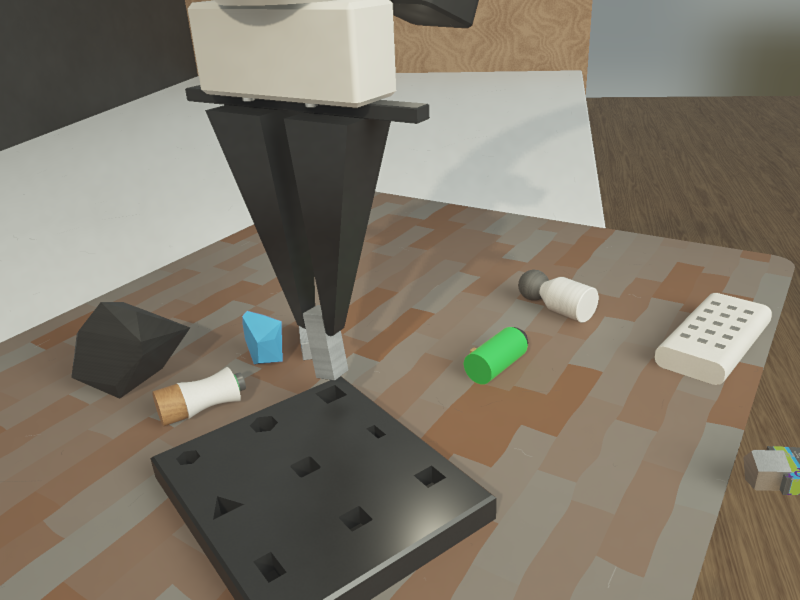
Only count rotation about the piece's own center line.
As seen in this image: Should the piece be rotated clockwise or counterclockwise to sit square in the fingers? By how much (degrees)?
1° clockwise
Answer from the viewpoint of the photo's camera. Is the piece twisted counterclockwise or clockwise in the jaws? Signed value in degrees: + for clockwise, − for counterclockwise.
-1
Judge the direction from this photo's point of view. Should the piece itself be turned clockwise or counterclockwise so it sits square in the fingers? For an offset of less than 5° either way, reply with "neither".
neither
